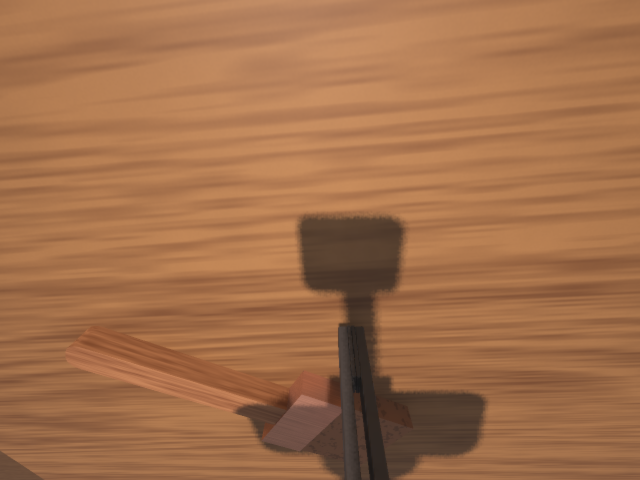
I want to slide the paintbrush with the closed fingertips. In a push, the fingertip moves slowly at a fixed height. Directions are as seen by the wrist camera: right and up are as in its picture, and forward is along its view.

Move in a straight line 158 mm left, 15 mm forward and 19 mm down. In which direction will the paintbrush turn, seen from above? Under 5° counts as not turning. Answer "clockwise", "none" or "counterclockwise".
counterclockwise

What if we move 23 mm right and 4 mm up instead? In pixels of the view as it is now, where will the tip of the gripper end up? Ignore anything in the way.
(398, 324)

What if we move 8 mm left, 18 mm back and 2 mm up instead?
(334, 346)

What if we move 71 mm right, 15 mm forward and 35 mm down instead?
(480, 387)
